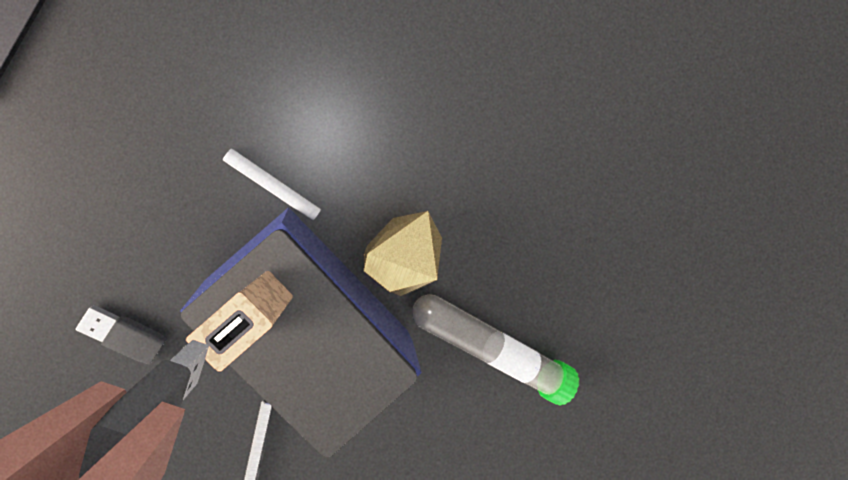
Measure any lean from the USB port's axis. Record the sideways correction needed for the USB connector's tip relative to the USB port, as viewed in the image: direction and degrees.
Left, 6°
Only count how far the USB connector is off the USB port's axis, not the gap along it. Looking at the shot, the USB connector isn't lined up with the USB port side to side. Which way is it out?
Left
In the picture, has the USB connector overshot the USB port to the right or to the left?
It has overshot to the left.
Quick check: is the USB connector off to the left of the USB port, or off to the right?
It's off to the left.
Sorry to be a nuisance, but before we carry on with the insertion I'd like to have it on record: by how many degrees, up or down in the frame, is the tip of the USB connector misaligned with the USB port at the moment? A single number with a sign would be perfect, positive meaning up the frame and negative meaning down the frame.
+8°
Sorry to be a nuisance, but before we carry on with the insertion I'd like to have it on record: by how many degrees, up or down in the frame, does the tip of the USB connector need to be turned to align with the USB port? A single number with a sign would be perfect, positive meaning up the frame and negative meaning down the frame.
-8°
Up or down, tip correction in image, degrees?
Down 8°
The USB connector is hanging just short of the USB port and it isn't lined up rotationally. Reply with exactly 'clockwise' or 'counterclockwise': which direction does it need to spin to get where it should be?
clockwise
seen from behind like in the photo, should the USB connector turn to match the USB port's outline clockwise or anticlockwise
clockwise
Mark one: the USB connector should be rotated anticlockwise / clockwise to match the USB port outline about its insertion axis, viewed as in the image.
clockwise
